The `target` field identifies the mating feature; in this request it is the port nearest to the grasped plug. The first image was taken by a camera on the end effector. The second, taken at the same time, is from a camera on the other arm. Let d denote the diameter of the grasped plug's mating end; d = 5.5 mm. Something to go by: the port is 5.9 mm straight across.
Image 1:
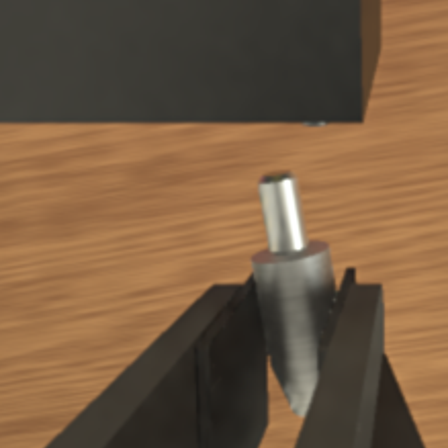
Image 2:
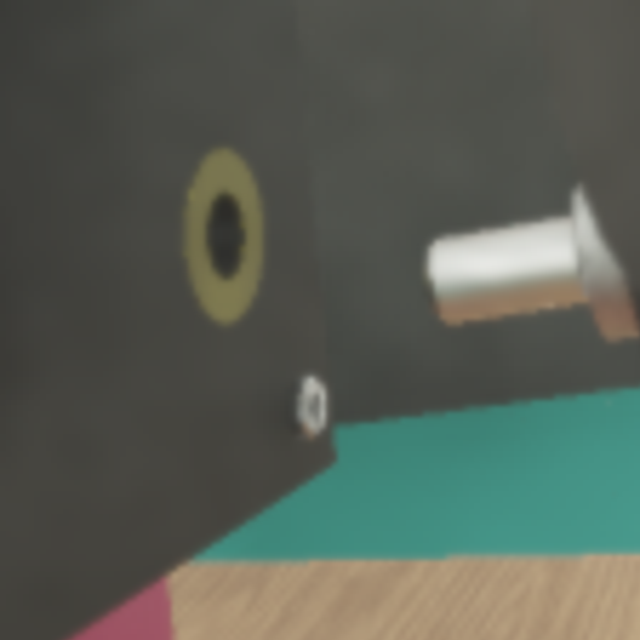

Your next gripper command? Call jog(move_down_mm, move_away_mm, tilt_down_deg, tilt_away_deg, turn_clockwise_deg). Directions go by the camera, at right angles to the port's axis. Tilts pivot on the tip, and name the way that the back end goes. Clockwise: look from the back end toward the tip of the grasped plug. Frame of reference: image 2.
jog(-3.4, -1.5, 8, -7, 0)
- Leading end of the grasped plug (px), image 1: (276, 173)
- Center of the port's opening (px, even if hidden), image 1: (259, 74)
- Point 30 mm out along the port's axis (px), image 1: (271, 293)
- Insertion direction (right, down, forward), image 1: [0.00, -0.95, -0.32]
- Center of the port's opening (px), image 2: (225, 235)
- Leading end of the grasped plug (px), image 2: (431, 283)
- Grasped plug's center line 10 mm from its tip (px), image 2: (581, 259)
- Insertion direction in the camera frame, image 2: [-0.93, 0.04, 0.37]
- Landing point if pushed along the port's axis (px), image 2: (236, 286)
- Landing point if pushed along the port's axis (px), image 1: (270, 68)

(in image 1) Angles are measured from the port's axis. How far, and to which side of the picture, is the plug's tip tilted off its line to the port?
7° to the left

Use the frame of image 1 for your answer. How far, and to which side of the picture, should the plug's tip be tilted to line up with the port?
7° to the right
